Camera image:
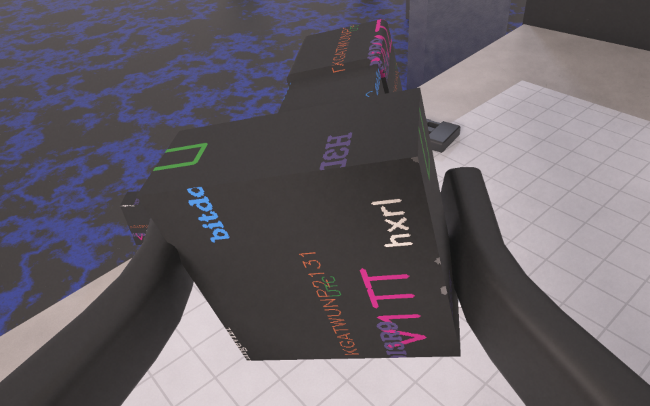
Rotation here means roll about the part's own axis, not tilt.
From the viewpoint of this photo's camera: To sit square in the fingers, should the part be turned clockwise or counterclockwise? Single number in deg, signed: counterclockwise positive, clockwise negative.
-16.7
